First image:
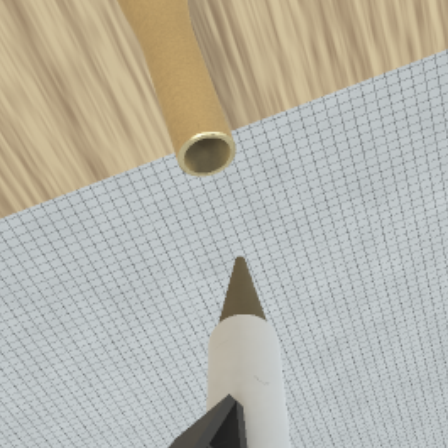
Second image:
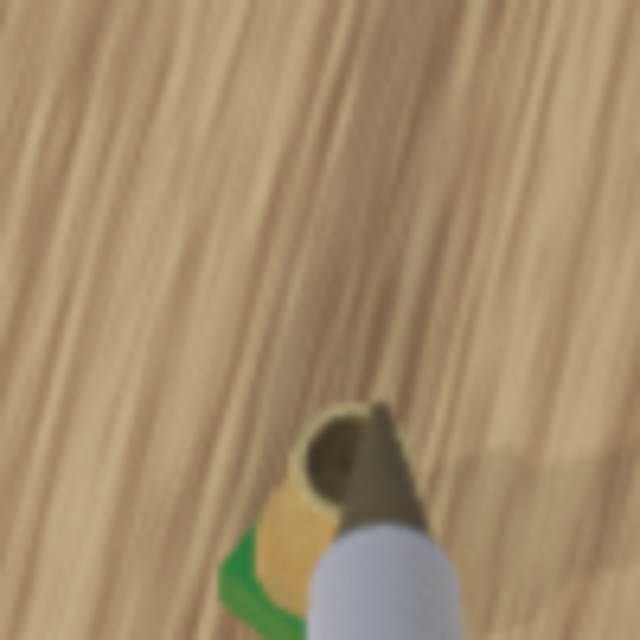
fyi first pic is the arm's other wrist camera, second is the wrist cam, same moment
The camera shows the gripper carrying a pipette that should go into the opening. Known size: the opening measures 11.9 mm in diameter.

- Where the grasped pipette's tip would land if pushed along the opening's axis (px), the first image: (205, 157)
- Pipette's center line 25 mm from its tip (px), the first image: (241, 303)
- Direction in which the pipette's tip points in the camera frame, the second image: [0.00, -0.33, 0.94]
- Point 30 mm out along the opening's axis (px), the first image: (237, 243)
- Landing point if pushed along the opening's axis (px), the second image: (359, 460)
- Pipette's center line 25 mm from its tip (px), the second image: (382, 503)
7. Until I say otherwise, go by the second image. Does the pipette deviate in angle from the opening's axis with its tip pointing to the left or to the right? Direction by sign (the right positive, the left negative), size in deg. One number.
+3
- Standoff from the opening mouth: 34.8 mm
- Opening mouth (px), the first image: (207, 155)
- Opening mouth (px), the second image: (353, 462)
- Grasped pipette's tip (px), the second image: (379, 411)
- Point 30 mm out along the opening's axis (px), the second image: (369, 420)
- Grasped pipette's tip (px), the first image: (240, 260)
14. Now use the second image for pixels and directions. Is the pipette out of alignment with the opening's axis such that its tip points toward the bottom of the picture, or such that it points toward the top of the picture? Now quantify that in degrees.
31° up
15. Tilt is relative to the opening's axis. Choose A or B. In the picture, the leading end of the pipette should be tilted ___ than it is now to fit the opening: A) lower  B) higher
A
